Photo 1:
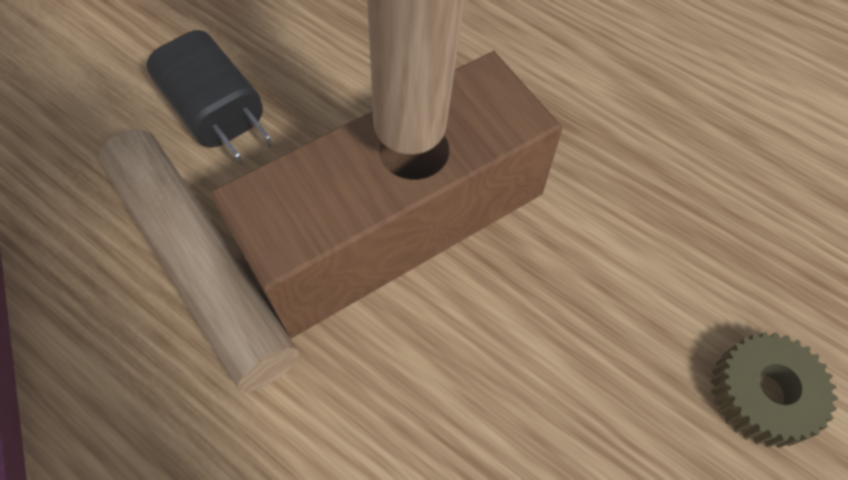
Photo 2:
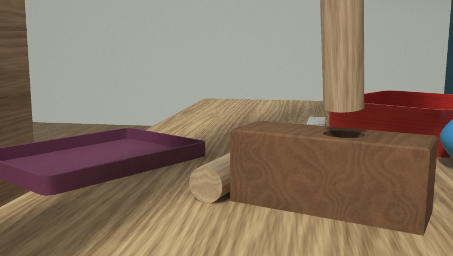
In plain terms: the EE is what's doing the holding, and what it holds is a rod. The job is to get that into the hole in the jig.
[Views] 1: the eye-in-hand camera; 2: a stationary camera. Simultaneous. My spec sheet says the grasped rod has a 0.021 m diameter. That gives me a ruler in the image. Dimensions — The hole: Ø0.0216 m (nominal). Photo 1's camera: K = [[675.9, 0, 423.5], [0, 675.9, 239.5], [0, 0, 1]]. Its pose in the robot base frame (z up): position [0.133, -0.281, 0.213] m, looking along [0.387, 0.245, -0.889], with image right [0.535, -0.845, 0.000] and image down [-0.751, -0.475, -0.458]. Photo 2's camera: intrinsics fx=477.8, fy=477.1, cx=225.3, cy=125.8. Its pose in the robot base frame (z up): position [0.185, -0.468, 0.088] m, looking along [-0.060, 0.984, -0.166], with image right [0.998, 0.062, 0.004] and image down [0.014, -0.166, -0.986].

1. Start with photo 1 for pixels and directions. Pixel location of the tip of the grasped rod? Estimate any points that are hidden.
[410, 121]
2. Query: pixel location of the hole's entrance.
[414, 150]
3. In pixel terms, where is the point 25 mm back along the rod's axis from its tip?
[412, 71]
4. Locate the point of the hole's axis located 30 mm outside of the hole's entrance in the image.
[413, 85]
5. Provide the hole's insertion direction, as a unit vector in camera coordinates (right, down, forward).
[0.00, 0.46, 0.89]
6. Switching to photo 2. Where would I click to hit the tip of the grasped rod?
[343, 107]
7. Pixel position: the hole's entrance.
[343, 134]
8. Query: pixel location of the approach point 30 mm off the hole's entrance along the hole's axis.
[346, 77]
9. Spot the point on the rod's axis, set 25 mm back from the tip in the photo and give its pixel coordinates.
[342, 60]
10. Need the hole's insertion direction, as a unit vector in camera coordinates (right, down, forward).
[0.00, 0.99, 0.17]
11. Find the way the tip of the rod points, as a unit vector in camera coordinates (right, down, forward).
[0.08, 0.96, 0.26]
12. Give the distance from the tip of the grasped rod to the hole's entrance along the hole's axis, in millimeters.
14.1
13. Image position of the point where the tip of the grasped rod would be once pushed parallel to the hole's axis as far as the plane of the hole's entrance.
[342, 133]
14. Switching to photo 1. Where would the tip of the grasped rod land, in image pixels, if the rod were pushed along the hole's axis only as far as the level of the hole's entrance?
[410, 149]
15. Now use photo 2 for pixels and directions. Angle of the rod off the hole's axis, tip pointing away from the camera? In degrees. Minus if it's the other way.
7
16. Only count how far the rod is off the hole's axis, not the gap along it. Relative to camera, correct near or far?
Near
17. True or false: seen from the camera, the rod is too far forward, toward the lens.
False
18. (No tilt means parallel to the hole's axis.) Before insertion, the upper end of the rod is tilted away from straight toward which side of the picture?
Left
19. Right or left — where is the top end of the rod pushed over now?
It is pushed over to the left.
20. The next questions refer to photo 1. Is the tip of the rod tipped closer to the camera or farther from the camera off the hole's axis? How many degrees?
7 deg farther
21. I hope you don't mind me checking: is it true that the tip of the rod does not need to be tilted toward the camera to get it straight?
No
